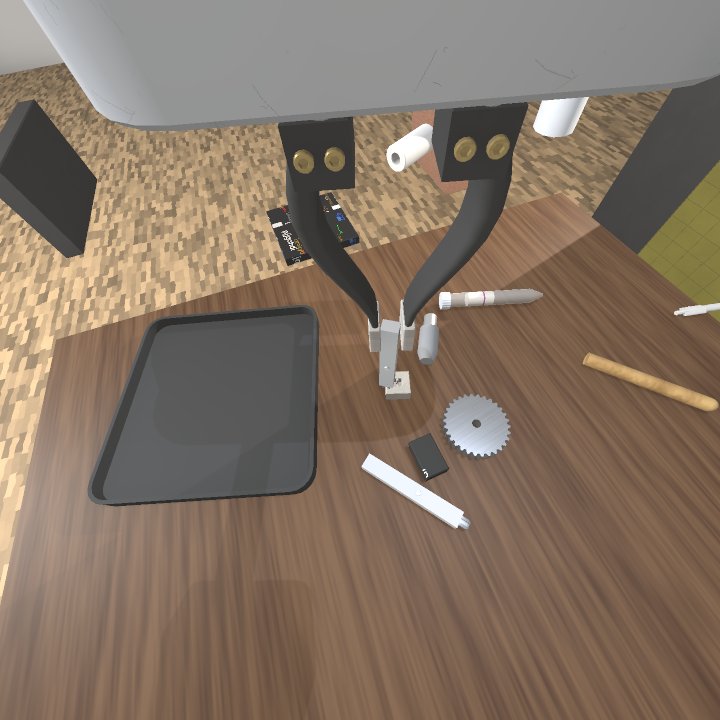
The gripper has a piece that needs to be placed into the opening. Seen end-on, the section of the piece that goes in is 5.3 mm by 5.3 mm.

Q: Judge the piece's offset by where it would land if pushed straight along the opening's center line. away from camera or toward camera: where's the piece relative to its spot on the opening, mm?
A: toward camera, 3.6 mm
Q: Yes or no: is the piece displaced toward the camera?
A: Yes
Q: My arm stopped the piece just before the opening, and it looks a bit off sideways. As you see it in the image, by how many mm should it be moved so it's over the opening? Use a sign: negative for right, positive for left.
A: -7.5 mm
